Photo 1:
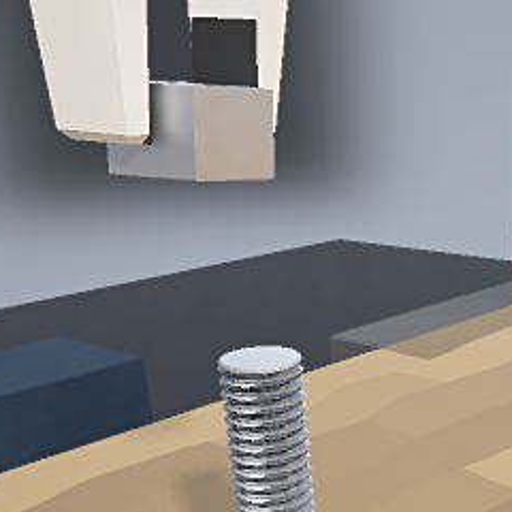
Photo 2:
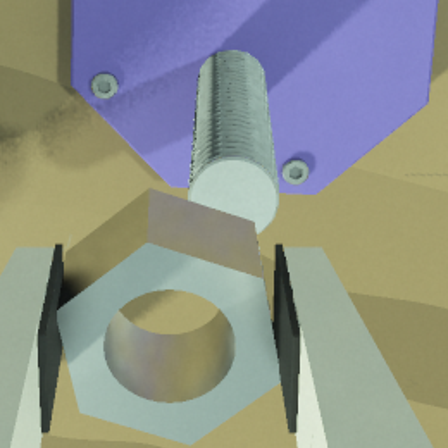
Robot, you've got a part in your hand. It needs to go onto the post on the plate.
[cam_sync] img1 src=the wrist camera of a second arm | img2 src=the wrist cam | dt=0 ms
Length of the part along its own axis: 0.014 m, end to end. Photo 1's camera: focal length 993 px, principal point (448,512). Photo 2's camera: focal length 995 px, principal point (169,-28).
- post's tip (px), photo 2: (233,200)
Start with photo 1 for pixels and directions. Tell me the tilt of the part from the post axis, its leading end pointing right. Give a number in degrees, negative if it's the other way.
-4.7
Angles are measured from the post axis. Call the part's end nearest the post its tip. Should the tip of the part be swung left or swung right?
It should be swung right.
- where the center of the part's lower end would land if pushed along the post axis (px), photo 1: (214,367)
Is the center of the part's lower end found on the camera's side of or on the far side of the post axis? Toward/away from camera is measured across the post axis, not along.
camera's side
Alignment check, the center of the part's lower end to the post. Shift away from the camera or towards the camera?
away
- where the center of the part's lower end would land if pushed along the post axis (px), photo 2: (180,179)
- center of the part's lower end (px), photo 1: (191,172)
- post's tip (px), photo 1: (259,356)
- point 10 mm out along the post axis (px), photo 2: (234,227)
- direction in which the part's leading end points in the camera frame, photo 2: [0.00, -0.28, 0.96]
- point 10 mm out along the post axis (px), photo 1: (254,303)
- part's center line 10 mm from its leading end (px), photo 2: (169,329)
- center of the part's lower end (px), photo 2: (169,283)
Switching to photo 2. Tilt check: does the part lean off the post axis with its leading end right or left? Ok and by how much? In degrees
left, 3.3°
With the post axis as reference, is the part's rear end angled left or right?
right
